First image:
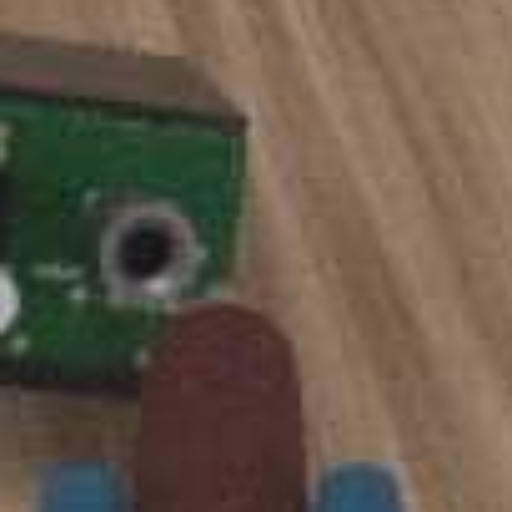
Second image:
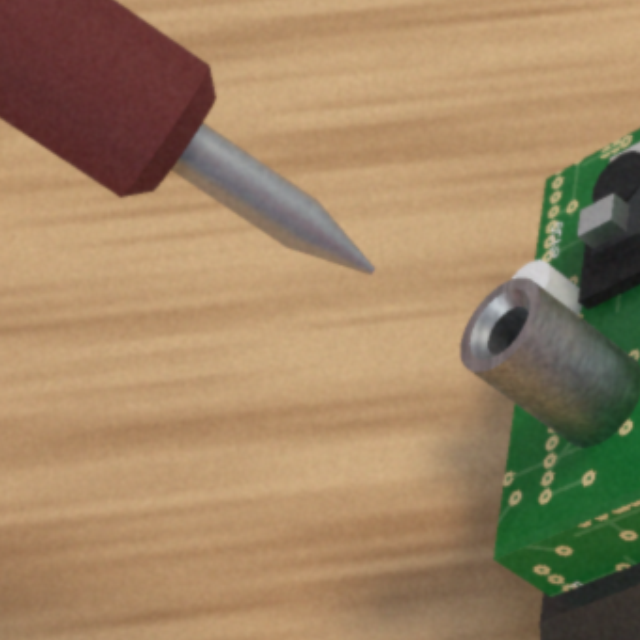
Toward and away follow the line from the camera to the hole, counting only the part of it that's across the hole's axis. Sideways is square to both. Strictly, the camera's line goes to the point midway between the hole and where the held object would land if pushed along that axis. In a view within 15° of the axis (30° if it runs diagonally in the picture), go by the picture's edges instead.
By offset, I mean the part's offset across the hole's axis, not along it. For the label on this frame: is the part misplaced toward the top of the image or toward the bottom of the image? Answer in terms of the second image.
Bottom

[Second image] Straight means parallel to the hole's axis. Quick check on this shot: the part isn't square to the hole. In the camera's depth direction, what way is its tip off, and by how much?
Toward the camera, 18.3°

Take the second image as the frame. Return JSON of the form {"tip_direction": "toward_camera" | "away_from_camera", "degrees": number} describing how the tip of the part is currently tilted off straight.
{"tip_direction": "toward_camera", "degrees": 18.3}

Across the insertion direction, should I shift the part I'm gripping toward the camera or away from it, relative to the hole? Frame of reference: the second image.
I should shift it away from the camera.

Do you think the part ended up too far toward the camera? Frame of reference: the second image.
Yes

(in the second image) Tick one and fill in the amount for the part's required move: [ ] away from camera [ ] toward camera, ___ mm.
Away from camera, 2.6 mm
